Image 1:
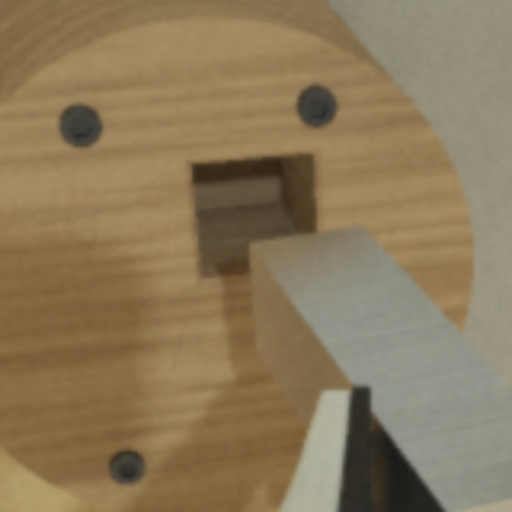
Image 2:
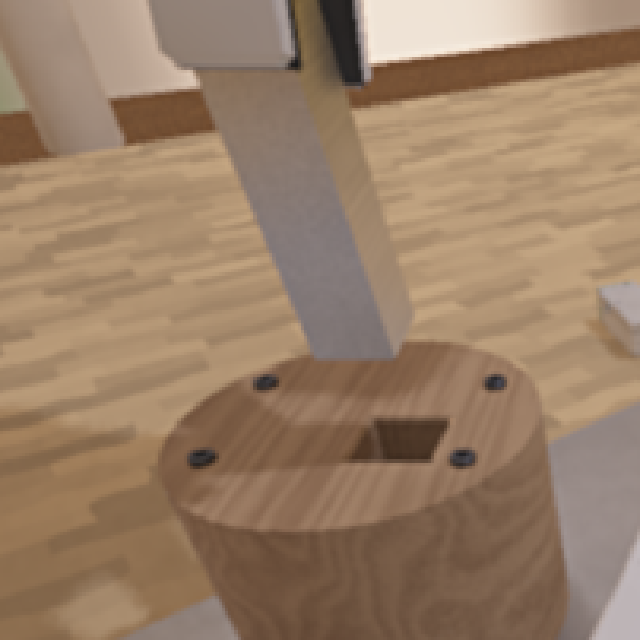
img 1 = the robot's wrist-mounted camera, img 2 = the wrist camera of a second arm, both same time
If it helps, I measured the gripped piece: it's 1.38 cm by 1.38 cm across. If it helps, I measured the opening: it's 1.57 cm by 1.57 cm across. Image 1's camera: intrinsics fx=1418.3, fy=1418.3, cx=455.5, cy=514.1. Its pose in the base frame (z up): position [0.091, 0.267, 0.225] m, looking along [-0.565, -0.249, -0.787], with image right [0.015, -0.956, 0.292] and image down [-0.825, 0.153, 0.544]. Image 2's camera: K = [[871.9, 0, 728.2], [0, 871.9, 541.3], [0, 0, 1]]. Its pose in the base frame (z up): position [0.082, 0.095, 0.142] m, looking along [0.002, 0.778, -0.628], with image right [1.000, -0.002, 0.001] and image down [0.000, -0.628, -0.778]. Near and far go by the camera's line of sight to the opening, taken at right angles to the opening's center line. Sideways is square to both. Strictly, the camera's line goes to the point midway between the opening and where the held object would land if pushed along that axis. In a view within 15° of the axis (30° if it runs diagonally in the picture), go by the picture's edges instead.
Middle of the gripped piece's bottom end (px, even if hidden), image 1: (306, 285)
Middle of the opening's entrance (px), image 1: (258, 219)
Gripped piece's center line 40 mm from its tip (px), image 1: (438, 457)
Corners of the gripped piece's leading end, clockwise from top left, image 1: (255, 246), (352, 231), (354, 321), (261, 338)
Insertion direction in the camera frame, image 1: [-0.29, -0.54, 0.79]
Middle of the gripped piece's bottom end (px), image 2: (368, 342)
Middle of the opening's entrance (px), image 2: (399, 437)
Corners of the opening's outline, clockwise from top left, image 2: (371, 416), (450, 416), (429, 459), (345, 459)
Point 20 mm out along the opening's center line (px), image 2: (373, 342)
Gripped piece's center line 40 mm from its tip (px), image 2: (281, 102)
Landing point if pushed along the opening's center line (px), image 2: (396, 442)
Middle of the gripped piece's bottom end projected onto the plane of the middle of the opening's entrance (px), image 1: (272, 217)

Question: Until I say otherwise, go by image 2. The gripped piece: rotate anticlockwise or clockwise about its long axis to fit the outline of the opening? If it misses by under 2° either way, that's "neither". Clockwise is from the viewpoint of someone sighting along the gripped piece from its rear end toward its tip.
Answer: neither

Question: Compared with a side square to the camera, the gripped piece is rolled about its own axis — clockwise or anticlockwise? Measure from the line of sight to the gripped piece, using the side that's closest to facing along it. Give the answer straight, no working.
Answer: Clockwise

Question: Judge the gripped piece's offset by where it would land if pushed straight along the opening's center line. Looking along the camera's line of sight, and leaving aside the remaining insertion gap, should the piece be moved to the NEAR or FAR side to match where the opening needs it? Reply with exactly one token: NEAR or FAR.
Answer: FAR

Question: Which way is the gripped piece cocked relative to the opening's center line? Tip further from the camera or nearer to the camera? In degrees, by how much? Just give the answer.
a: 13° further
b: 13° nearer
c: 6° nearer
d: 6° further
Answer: d

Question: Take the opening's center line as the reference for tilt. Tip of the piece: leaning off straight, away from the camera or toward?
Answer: Away

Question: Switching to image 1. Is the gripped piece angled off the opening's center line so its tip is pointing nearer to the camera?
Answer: Yes

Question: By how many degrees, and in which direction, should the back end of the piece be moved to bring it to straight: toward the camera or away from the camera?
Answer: 4°, toward the camera
